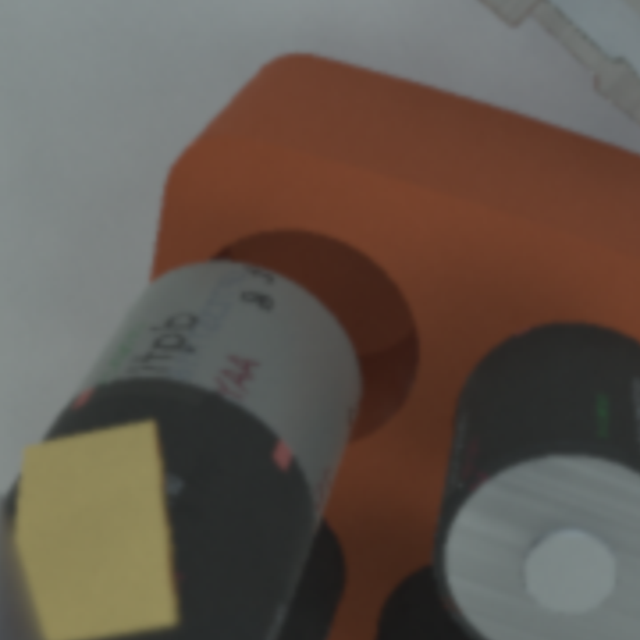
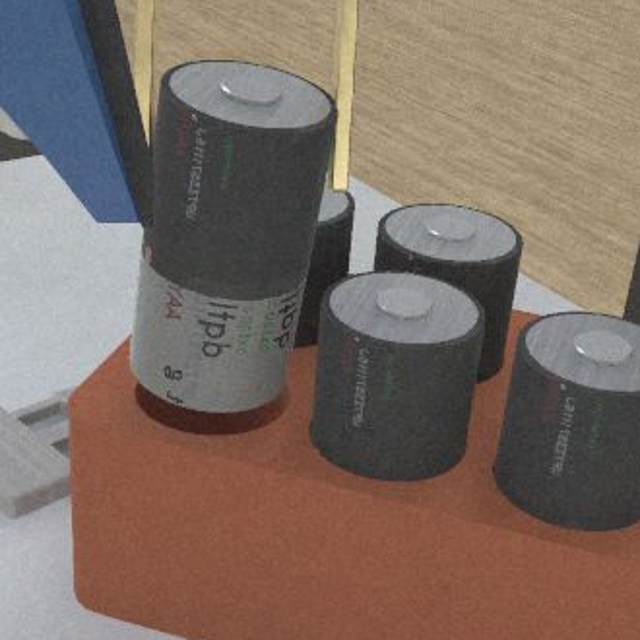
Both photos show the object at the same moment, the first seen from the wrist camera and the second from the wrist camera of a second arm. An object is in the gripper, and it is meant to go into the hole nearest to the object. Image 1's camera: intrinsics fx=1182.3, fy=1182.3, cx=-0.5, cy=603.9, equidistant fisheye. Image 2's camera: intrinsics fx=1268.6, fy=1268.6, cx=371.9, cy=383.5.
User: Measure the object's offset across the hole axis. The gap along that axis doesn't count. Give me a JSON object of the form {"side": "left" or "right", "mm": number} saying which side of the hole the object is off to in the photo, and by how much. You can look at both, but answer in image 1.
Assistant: {"side": "left", "mm": 5.7}
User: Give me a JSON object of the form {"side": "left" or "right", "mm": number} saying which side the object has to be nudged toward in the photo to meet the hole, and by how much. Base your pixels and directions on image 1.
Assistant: {"side": "right", "mm": 5.7}
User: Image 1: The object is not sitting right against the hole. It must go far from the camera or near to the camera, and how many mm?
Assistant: Near to the camera, by 2.3 mm.
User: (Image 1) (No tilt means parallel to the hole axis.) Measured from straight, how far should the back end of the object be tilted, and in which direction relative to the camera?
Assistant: 6°, toward the camera
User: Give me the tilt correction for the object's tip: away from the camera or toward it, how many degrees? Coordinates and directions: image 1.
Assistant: Away from the camera, 6°
